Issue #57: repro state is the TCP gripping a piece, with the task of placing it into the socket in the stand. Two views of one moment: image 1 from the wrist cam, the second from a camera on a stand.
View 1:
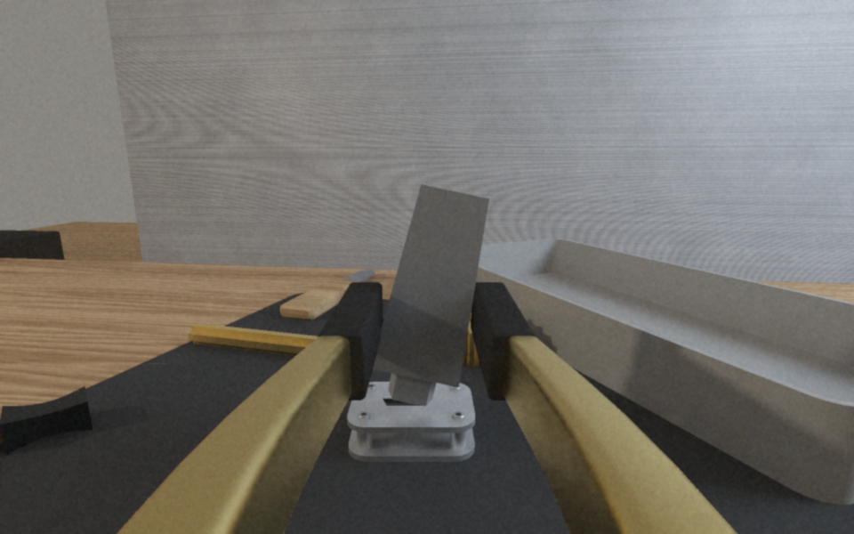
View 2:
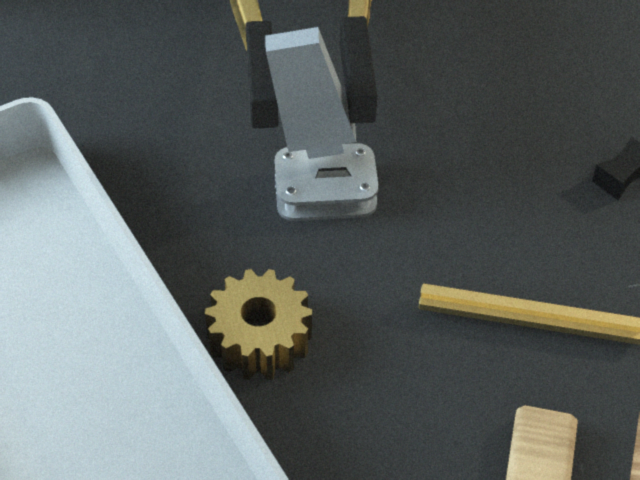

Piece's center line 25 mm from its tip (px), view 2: (314, 112)
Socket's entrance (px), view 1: (403, 402)

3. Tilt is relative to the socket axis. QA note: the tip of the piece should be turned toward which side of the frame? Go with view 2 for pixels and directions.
Left
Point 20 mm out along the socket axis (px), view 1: (403, 346)
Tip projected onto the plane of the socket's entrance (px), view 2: (326, 159)

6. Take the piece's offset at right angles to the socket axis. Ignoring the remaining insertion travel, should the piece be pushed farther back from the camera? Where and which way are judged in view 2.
No.
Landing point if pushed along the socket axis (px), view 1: (409, 413)
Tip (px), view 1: (409, 399)
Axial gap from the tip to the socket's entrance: 5 mm

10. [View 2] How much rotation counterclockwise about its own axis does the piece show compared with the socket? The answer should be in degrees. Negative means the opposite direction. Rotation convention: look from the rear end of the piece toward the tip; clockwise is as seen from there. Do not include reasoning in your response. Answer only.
-3
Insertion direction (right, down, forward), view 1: [0.00, 0.97, 0.23]

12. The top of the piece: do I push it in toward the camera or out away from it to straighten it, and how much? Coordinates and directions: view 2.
Out away from the camera, 3 degrees

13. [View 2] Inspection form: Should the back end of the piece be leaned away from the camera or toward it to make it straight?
The back end should be leaned 3° away from the camera.
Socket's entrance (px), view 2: (332, 172)
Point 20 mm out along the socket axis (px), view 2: (333, 139)
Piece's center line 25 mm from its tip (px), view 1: (425, 326)
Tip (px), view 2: (326, 151)
